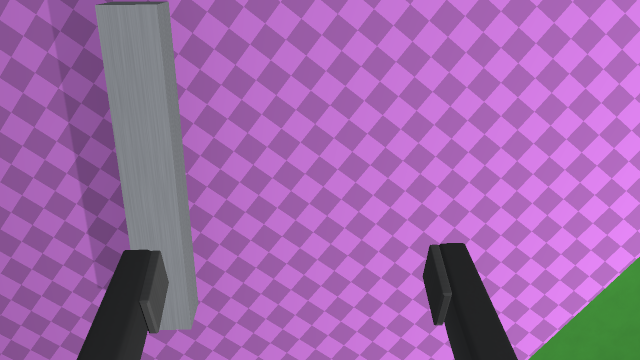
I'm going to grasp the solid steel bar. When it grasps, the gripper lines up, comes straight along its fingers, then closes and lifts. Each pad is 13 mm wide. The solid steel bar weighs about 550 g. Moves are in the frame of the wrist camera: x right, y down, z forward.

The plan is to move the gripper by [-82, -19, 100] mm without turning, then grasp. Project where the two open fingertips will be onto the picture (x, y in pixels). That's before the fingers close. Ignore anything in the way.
[42, 185] and [195, 183]

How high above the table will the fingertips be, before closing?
13 mm

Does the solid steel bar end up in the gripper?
Yes.

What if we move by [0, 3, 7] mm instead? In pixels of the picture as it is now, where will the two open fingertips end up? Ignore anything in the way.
[173, 271] and [420, 265]

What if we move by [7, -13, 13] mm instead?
[203, 211] and [441, 207]

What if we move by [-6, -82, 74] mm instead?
[204, 24] and [373, 24]

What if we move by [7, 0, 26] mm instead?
[214, 252] and [433, 247]
